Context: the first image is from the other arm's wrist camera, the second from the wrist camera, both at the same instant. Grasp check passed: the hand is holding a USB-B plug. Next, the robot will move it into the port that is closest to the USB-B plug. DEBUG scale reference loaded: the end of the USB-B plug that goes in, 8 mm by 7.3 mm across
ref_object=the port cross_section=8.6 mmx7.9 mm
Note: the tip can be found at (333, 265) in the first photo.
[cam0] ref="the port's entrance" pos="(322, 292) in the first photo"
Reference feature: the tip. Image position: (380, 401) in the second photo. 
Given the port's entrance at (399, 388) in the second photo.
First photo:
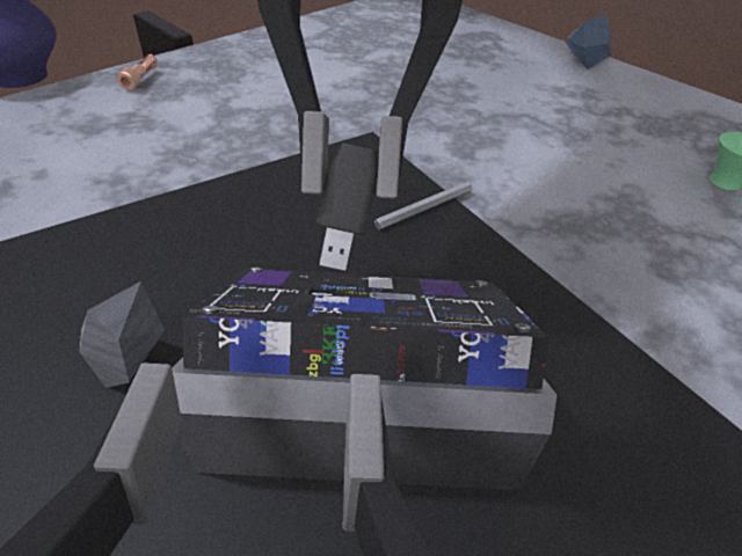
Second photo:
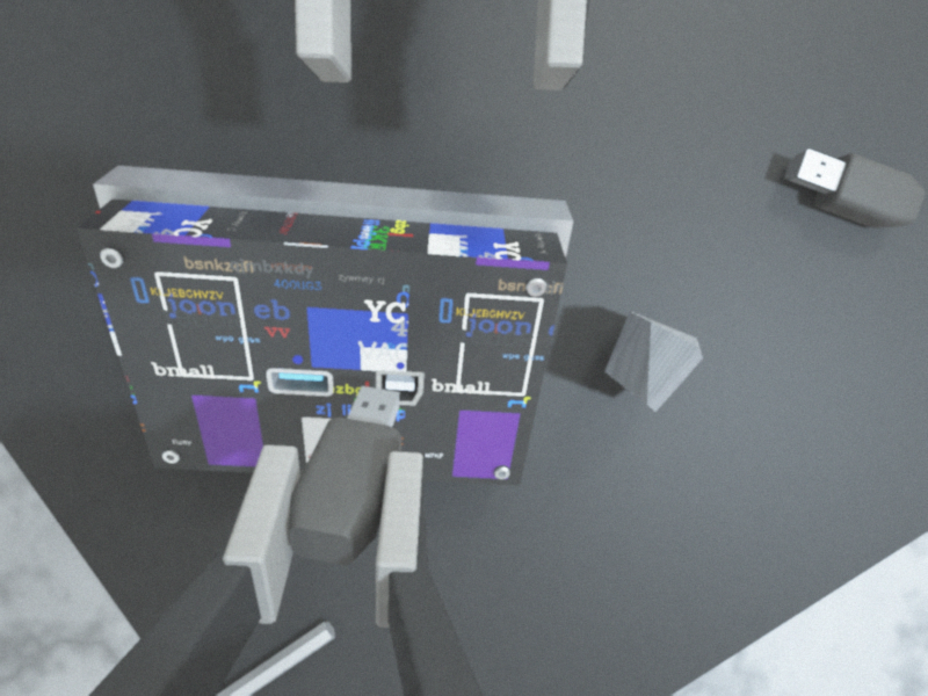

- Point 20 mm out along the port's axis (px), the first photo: (324, 230)
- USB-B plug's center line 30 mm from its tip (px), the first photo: (353, 169)
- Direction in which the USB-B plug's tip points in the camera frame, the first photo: [-0.22, 0.95, 0.22]
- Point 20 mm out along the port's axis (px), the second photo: (392, 451)
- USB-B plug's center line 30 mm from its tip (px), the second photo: (335, 513)
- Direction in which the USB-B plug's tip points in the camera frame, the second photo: [0.15, -0.56, 0.81]
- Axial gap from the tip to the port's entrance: 9.6 mm
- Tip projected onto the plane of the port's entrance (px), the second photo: (385, 373)
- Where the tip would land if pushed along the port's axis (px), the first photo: (331, 295)

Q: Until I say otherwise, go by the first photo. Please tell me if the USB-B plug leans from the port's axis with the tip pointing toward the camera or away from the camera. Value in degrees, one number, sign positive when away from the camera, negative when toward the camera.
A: 1.4

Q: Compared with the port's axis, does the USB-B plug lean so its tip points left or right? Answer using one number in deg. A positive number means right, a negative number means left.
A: -9.1

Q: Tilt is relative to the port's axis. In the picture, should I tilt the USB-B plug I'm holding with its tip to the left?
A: No

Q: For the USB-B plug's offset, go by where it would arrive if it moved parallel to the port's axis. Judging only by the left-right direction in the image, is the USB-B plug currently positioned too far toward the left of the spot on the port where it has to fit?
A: No

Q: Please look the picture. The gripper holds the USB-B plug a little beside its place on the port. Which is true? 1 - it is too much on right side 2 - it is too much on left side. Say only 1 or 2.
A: 1

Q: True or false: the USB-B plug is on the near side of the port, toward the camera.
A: True

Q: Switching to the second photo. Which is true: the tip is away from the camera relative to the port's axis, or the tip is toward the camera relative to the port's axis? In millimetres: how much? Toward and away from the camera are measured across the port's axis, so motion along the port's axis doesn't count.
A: Toward, 3.8 mm

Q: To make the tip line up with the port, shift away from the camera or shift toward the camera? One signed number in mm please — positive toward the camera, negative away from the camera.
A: -3.8
